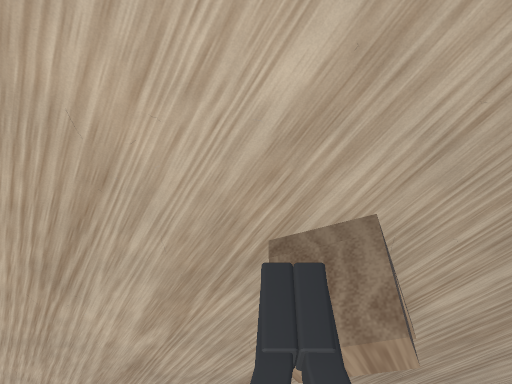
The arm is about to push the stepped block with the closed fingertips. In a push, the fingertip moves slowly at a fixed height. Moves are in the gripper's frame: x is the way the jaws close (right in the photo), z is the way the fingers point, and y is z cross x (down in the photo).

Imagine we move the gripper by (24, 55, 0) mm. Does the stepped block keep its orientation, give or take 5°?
Yes

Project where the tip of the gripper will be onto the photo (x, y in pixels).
(339, 343)

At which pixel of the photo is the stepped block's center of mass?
(346, 302)

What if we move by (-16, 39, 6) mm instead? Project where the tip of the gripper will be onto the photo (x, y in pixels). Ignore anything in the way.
(244, 312)

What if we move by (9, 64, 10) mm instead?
(300, 328)

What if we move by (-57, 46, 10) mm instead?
(148, 309)

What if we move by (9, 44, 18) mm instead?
(303, 292)

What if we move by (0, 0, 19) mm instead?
(288, 228)
